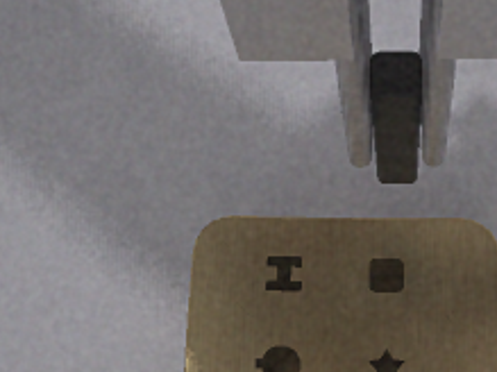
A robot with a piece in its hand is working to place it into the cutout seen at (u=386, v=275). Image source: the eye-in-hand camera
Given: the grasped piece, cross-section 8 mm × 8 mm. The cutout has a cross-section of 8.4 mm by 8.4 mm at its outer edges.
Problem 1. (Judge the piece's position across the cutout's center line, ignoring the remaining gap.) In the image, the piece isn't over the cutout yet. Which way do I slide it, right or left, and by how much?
Left, 3 mm
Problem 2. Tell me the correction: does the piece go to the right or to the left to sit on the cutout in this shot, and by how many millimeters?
To the left, 3 millimeters
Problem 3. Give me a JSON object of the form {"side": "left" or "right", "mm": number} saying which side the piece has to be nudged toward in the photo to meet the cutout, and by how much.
{"side": "left", "mm": 3}
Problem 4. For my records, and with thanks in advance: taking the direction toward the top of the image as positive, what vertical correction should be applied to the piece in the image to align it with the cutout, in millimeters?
-15 mm
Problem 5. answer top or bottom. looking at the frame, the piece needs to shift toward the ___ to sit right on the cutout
bottom
